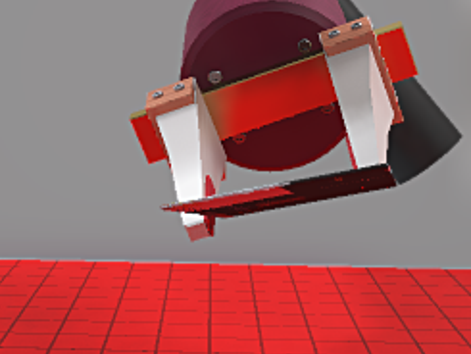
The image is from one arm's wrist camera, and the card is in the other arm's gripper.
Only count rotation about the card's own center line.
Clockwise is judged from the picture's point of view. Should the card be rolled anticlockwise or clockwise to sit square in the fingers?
Anticlockwise
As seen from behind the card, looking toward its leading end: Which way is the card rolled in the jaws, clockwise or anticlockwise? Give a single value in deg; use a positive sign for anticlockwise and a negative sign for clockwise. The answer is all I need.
+7
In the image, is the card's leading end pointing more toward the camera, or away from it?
Toward
